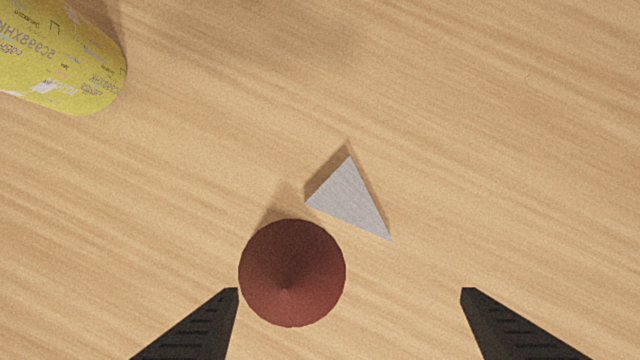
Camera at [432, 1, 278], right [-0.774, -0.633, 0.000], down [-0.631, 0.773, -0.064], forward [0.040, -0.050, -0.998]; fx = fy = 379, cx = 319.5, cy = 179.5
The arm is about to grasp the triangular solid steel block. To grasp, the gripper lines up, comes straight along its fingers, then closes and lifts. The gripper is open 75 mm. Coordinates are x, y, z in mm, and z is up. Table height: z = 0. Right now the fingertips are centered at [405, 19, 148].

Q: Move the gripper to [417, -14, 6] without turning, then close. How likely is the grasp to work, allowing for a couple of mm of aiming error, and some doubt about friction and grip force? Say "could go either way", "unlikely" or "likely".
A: could go either way

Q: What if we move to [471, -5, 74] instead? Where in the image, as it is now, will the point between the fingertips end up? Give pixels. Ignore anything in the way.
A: [272, 149]

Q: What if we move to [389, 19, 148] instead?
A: [387, 327]

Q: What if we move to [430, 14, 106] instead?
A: [305, 230]

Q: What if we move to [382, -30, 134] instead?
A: [474, 224]

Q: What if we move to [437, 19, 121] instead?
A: [284, 229]

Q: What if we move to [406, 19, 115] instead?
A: [342, 275]

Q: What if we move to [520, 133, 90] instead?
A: [9, 299]
